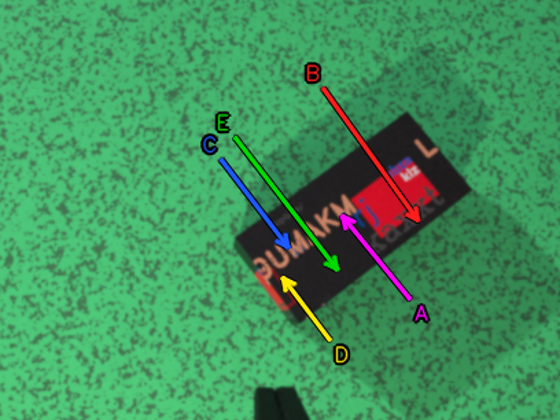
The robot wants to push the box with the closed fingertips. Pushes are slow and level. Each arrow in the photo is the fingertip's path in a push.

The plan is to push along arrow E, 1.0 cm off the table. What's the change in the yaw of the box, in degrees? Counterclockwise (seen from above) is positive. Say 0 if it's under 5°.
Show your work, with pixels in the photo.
The push goes from [235, 137] to [336, 268].
In the photo, it goes mostly down.
The center of mass is at [348, 219].
The push's line passes left of the center of mass.
Pushing down, left of the center of mass, turns it counterclockwise.
Answer: 47
